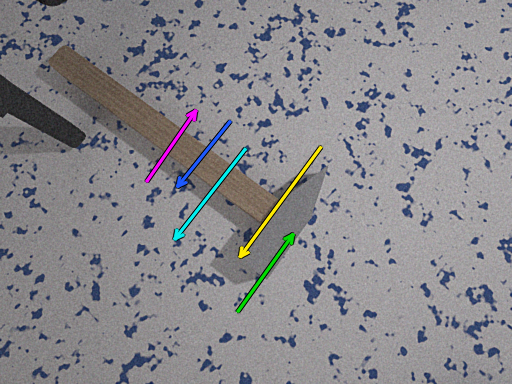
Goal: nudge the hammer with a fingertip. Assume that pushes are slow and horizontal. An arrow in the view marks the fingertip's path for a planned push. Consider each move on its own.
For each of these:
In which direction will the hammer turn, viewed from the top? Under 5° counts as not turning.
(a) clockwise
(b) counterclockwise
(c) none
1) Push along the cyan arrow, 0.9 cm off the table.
b
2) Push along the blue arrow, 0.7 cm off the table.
b
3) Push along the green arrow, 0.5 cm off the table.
b
